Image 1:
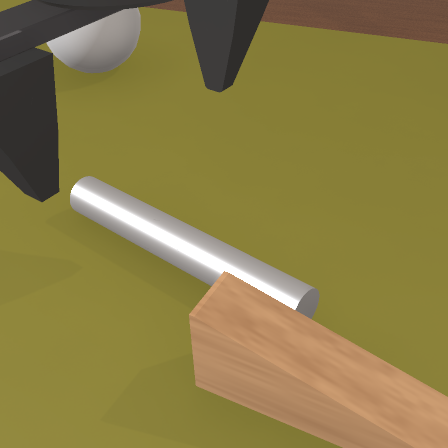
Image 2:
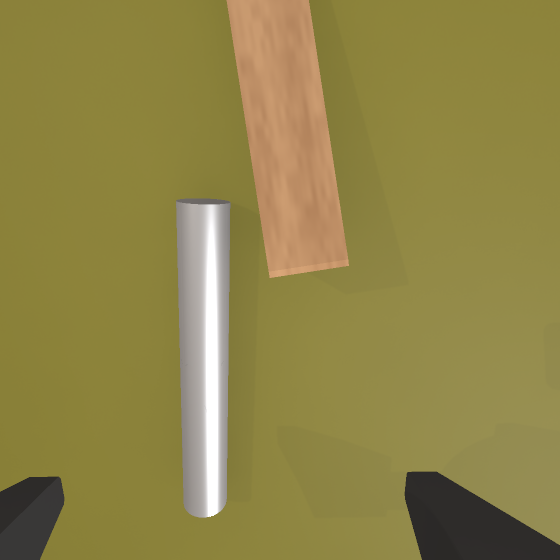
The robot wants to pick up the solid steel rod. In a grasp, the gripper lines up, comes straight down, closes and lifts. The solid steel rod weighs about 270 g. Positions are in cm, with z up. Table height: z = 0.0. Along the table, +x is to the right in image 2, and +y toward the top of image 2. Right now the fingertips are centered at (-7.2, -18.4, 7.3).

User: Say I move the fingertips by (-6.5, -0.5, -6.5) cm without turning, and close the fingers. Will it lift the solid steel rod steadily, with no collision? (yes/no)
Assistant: no
